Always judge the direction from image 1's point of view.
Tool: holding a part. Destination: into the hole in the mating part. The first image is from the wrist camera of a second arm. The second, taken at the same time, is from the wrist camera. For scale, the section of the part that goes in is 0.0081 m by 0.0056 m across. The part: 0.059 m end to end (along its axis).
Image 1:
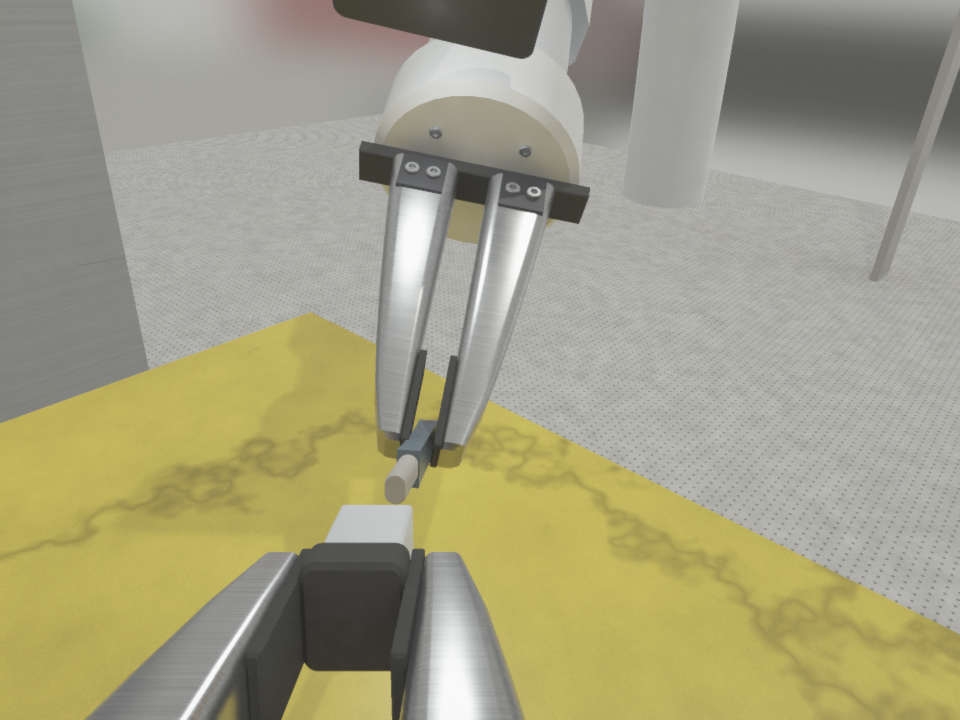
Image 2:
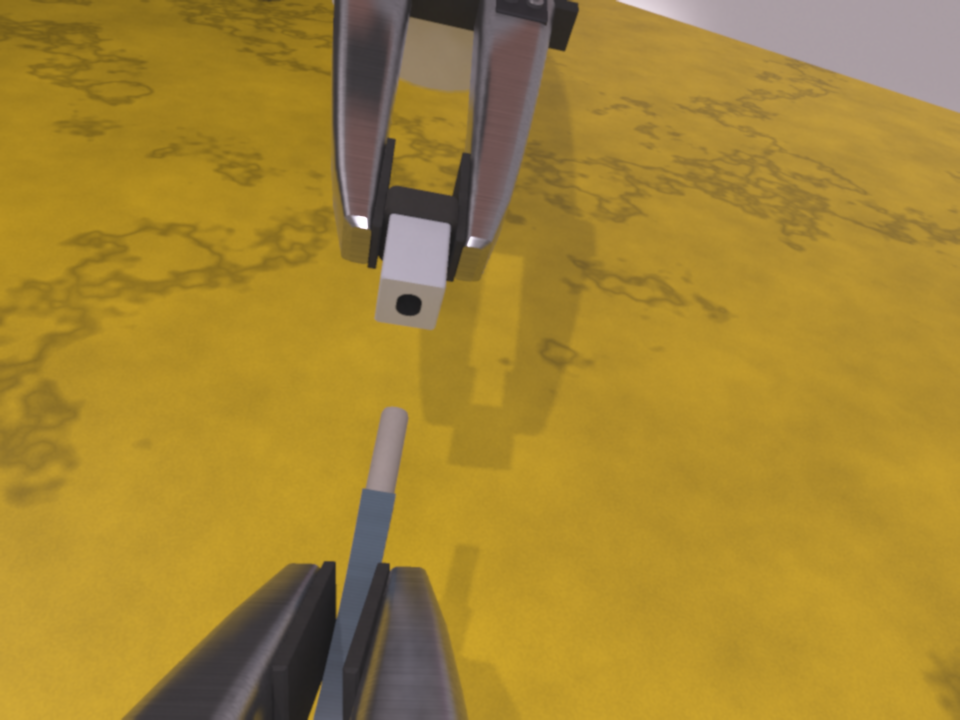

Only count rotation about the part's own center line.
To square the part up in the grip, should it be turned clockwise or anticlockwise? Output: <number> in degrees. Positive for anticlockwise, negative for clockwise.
-8
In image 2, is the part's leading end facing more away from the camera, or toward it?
Away
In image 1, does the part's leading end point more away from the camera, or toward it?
Toward
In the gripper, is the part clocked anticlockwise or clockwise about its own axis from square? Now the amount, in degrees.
Anticlockwise, 8°
